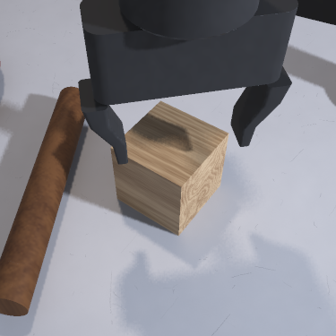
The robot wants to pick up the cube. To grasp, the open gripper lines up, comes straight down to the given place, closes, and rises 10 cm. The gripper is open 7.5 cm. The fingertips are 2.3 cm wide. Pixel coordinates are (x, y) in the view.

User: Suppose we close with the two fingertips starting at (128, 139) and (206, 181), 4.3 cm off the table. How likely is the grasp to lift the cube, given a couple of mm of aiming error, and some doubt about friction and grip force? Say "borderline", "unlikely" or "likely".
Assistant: likely
